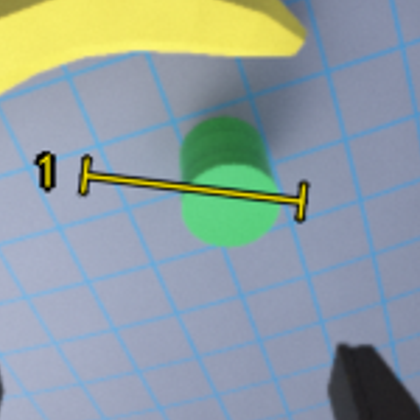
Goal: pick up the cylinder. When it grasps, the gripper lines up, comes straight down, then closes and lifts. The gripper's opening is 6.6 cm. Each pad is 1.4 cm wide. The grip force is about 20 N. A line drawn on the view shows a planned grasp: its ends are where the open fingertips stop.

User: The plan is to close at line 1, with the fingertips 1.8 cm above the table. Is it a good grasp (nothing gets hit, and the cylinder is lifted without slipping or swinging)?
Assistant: Yes
